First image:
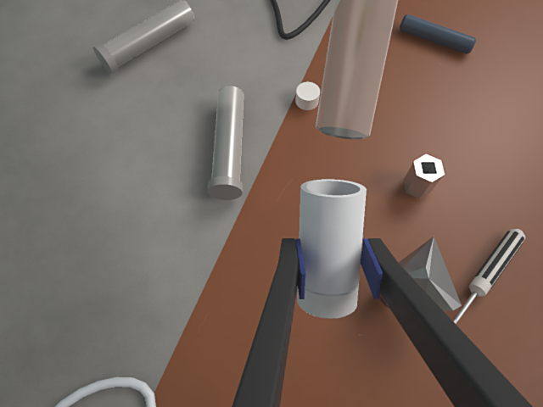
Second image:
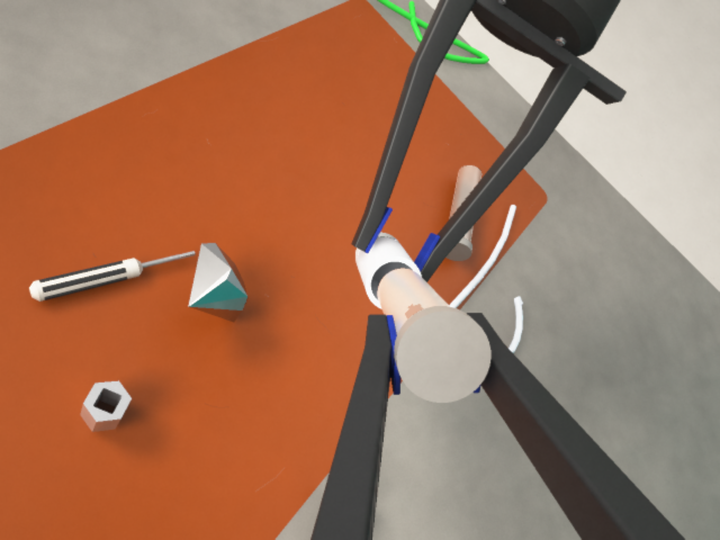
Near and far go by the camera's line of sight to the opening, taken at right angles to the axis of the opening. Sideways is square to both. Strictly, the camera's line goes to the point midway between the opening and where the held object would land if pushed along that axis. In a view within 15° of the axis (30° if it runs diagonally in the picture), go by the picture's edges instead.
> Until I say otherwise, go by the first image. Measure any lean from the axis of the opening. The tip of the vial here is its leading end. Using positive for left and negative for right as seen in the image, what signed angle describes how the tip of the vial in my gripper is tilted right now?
6.8°
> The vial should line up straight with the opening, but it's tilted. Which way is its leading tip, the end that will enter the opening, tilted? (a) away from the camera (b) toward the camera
a
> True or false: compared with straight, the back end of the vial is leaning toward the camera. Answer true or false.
true
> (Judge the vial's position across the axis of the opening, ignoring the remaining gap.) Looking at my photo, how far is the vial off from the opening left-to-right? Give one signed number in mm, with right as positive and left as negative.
+2.2 mm
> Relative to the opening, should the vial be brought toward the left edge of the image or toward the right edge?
It should be brought toward the left edge.
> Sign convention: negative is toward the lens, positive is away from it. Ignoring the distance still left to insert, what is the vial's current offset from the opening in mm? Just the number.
-2.2
